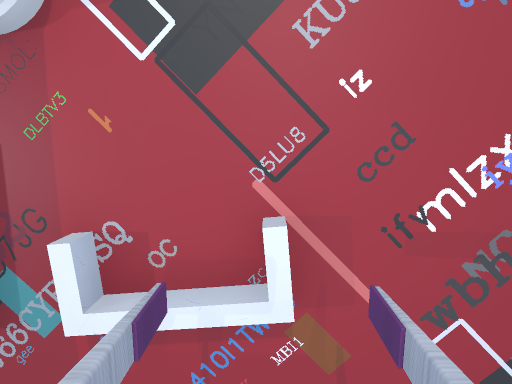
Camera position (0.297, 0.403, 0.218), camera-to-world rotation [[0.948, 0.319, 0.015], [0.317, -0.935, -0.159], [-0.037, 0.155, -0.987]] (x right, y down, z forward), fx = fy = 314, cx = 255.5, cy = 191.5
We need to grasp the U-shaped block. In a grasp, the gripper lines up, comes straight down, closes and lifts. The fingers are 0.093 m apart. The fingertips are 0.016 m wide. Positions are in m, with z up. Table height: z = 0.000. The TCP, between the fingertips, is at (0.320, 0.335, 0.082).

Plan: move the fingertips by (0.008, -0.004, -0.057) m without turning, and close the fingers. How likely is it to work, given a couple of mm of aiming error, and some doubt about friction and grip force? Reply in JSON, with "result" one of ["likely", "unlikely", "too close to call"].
{"result": "too close to call"}
